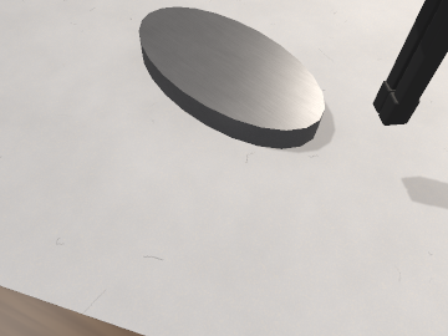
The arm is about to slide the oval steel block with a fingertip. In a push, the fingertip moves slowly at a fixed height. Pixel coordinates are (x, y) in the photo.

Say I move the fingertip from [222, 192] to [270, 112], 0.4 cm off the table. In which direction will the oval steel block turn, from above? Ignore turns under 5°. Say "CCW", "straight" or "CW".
CCW

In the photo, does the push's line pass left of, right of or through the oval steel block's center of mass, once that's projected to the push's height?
Right of it
